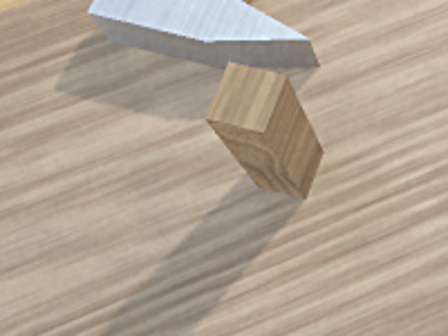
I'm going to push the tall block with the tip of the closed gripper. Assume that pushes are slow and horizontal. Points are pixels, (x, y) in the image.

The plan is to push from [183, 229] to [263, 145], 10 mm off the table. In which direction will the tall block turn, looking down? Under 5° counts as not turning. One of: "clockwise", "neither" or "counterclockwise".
clockwise
